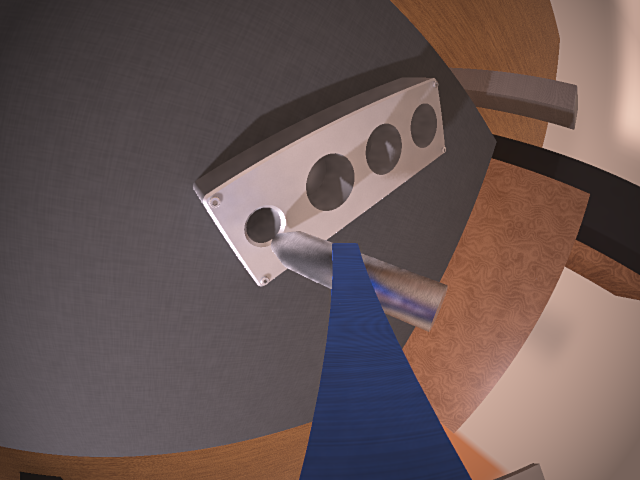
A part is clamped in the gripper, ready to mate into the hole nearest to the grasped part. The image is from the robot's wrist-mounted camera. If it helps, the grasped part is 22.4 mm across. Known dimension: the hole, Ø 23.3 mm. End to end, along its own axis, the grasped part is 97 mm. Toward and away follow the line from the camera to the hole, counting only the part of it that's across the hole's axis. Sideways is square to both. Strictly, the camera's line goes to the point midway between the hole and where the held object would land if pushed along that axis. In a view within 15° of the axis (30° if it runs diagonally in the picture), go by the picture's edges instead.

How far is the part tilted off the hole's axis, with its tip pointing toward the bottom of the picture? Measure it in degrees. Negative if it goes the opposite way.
14.7
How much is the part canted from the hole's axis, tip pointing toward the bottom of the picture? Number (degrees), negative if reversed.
14.7
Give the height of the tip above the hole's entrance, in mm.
8.8 mm
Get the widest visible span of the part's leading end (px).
20 px
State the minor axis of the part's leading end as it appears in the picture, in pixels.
13 px
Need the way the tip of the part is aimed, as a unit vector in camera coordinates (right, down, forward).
[-0.80, -0.30, 0.52]
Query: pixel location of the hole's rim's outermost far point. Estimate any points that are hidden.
(276,237)
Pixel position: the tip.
(278,242)
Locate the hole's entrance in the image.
(265,226)
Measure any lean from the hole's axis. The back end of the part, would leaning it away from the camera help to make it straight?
No
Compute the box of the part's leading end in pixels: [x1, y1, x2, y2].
[270, 233, 284, 252]
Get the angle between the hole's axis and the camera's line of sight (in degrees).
32.6 degrees
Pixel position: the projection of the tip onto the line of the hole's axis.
(271,232)
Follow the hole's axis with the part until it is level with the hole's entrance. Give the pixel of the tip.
(271,237)
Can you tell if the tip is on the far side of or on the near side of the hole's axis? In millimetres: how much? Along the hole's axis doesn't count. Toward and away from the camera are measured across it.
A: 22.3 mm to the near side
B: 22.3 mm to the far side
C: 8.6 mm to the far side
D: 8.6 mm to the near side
C
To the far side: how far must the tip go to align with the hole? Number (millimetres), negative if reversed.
-8.6
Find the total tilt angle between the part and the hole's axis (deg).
19.1 degrees
